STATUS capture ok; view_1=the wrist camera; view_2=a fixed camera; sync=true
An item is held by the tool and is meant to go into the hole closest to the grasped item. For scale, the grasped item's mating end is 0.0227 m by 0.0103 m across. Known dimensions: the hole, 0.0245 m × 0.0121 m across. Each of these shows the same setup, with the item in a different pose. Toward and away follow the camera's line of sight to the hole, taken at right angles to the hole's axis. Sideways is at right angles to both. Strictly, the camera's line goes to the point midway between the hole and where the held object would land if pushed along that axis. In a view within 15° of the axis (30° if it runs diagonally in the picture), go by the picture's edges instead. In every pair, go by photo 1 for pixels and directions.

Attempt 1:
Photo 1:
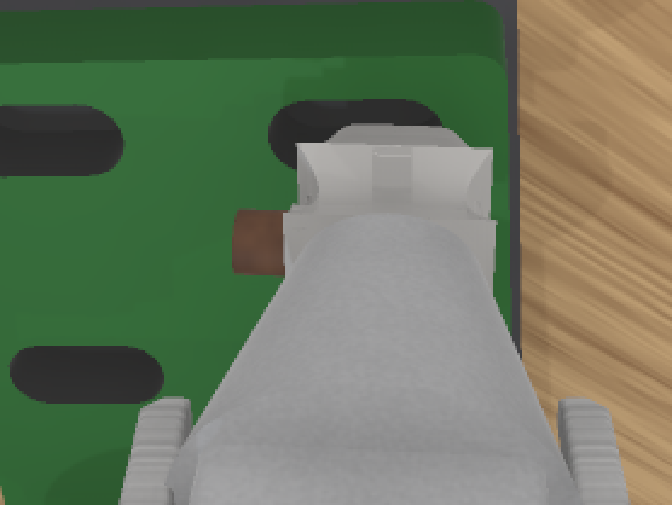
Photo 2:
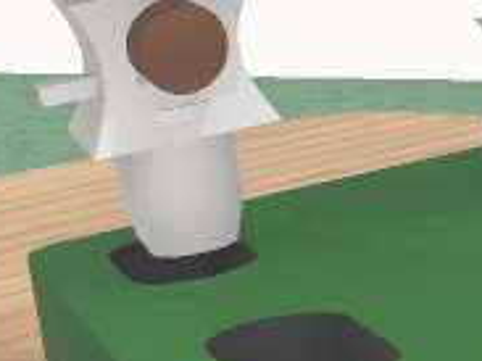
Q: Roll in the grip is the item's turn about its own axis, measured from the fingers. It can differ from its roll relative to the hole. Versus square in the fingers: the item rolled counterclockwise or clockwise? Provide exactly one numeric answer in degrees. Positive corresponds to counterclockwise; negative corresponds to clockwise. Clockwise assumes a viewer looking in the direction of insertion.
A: 0

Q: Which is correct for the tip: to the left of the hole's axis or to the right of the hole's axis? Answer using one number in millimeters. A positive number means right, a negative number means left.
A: +5.9

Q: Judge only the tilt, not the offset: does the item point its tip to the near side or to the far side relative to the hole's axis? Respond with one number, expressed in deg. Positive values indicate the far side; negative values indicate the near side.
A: 0
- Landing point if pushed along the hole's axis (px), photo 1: [397, 148]

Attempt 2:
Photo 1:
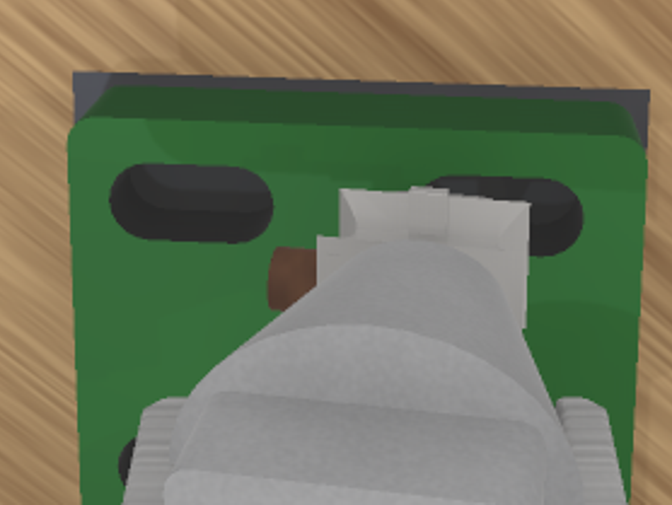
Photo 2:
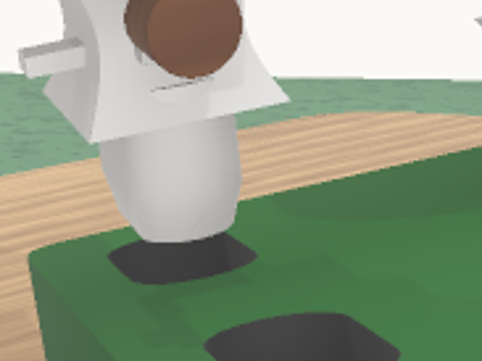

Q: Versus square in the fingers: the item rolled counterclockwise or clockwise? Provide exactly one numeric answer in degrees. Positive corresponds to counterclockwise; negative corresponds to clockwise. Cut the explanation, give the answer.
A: 0

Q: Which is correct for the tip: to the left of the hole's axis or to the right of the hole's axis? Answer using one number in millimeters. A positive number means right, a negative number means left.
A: -7.9

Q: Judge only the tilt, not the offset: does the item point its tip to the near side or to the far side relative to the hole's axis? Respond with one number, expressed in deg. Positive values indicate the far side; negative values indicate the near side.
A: -1
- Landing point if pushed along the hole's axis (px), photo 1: [443, 205]

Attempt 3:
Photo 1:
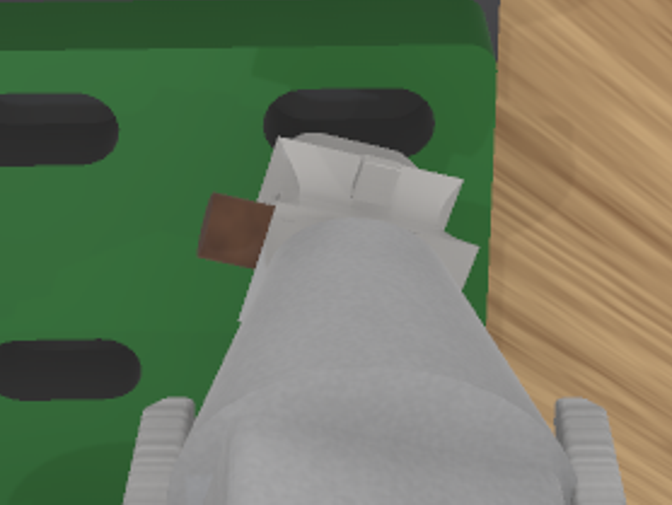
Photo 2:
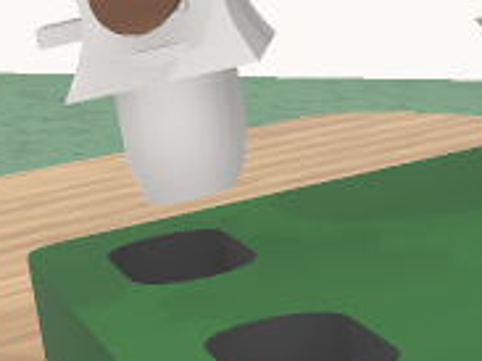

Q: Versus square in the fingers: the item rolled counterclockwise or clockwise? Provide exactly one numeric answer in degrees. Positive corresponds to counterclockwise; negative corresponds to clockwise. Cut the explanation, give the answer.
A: -17

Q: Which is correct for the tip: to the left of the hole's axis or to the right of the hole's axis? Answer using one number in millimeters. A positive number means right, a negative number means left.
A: -0.2

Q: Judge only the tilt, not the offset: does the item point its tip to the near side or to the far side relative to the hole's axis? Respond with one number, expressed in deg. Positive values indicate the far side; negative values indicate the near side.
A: +1
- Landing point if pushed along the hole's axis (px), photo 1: [347, 140]

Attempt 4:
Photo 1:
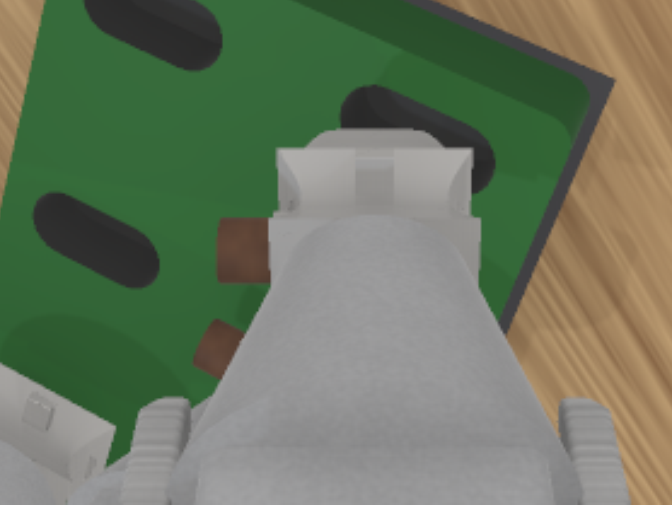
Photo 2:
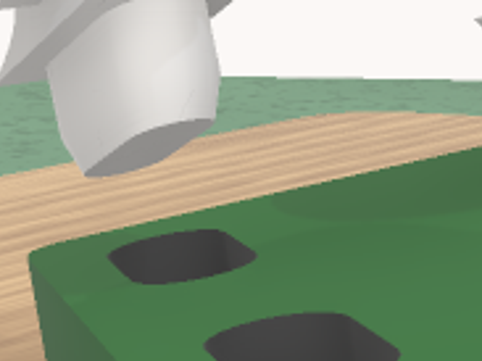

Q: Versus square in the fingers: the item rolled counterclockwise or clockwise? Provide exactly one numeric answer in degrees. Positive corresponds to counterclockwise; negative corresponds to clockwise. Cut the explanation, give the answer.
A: 0

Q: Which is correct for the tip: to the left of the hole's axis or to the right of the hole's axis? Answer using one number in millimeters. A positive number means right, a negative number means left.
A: -3.6
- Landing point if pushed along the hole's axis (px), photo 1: [400, 120]
